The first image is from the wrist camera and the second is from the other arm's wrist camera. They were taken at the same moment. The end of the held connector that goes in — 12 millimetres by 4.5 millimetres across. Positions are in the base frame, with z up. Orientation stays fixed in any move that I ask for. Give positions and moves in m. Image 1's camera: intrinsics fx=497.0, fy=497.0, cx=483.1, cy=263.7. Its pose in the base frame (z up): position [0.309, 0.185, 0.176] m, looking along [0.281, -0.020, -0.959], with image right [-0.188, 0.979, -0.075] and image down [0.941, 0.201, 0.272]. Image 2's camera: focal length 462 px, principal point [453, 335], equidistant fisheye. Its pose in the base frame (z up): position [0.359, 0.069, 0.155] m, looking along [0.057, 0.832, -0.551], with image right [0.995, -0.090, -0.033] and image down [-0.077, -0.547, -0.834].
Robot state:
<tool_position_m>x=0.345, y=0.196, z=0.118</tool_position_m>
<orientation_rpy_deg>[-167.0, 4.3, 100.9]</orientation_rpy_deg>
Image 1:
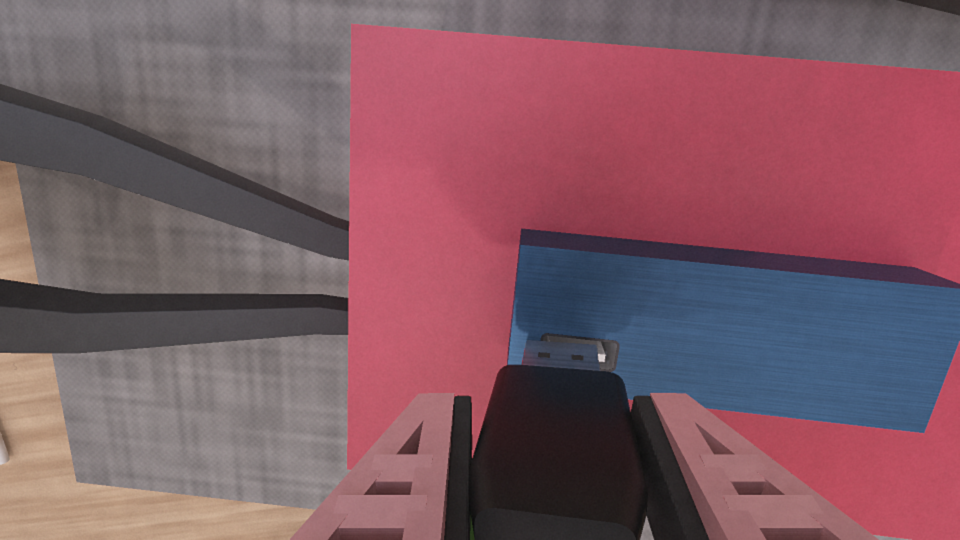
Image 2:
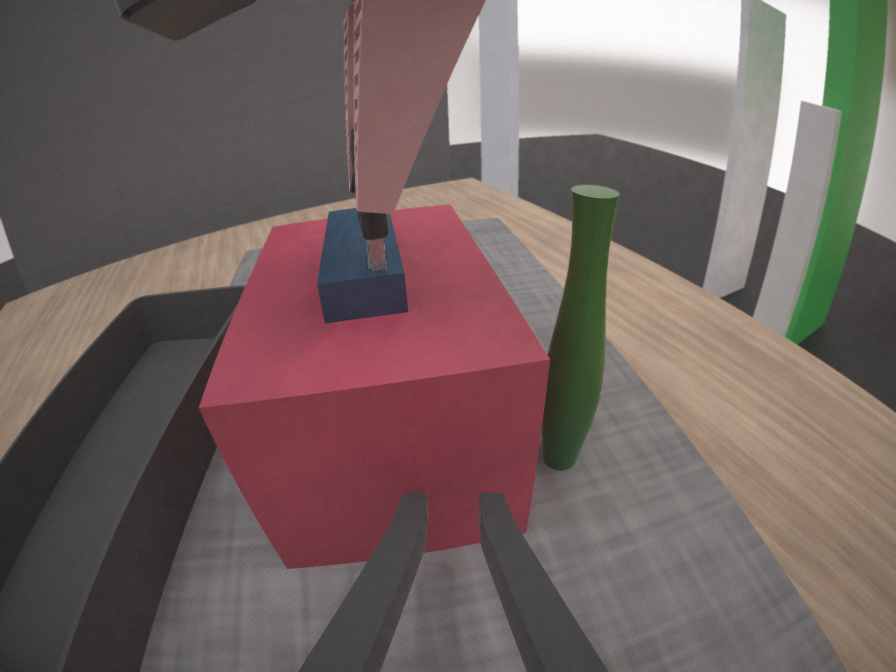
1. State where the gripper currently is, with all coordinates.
x=0.345, y=0.196, z=0.118
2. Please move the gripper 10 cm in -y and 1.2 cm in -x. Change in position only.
x=-0.012, y=-0.100, z=0.000
